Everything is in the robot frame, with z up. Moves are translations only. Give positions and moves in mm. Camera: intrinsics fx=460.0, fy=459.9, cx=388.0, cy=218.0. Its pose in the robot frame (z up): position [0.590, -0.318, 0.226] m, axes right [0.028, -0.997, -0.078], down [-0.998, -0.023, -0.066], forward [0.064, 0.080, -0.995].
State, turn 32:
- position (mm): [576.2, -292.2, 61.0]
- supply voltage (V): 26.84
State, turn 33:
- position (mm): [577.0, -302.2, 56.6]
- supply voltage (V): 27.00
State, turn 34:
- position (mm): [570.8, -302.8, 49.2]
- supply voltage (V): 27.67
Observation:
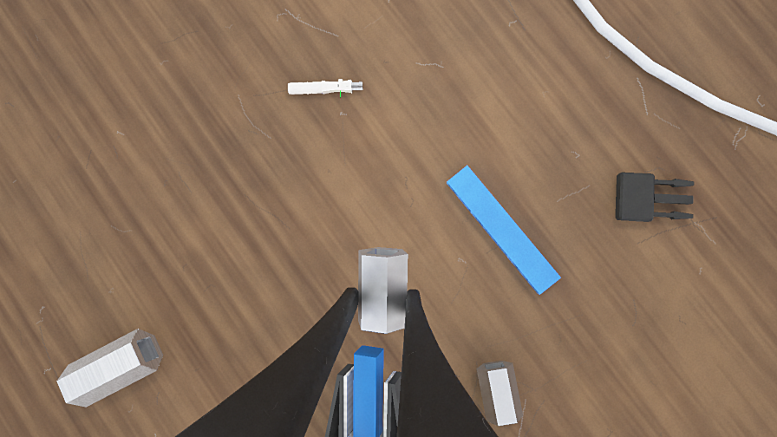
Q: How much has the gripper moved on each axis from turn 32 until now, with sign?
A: [-5.4, -10.6, -11.8]
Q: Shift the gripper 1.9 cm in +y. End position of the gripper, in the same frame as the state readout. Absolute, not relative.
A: [570.8, -283.8, 49.2]
